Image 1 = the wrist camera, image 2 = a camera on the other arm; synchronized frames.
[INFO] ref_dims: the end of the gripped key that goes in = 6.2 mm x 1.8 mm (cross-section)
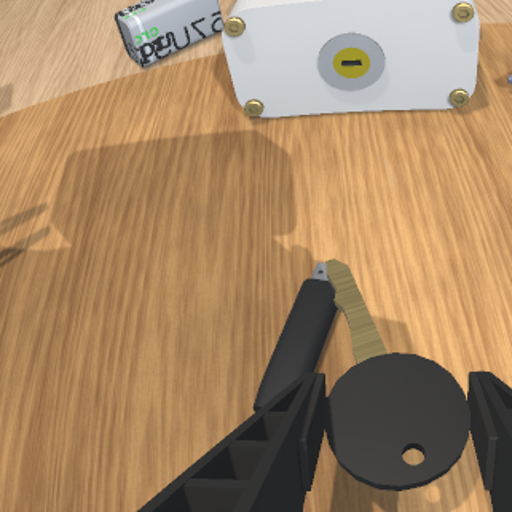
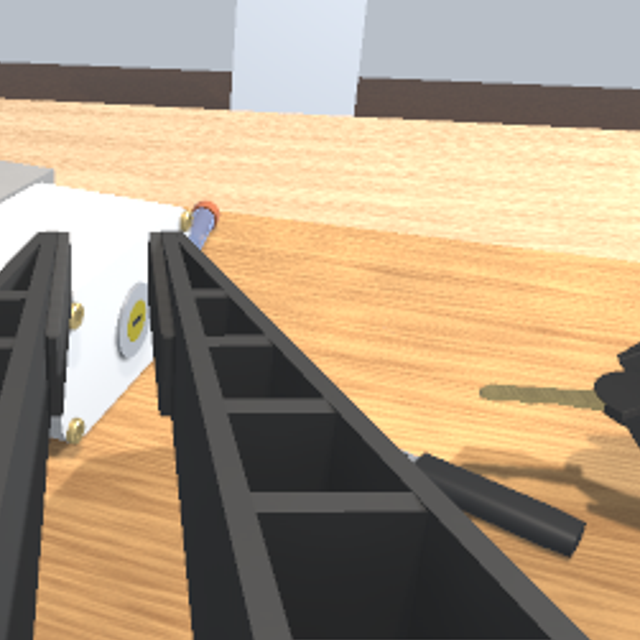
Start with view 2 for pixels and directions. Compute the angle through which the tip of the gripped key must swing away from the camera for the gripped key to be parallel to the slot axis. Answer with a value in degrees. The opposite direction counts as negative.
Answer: 18
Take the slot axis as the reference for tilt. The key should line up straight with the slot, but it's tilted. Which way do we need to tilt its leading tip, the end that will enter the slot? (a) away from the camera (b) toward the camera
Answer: a
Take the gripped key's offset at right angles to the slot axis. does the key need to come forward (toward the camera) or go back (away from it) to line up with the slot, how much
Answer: back, 1.8 mm
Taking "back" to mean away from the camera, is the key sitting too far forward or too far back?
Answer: too far forward
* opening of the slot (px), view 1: (351, 63)
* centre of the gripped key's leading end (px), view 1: (330, 262)
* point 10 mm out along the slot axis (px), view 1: (350, 78)
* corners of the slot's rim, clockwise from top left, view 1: (341, 60), (361, 59), (361, 65), (341, 66)
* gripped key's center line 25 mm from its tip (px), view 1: (370, 355)
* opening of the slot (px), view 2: (136, 320)
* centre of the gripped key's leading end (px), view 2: (480, 393)
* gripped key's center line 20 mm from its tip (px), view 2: (569, 398)
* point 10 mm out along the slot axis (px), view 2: (169, 328)
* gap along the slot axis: 90.3 mm
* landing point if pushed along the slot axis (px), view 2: (136, 311)
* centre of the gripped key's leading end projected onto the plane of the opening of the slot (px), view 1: (349, 55)
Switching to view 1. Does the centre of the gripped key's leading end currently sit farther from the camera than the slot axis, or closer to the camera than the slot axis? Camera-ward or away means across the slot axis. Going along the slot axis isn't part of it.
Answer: closer
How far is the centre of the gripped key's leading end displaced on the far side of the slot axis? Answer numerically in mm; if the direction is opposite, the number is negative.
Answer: -2.9
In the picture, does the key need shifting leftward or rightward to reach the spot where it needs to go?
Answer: It needs shifting rightward.
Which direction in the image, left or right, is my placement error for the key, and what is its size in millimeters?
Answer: Left, 0.8 mm
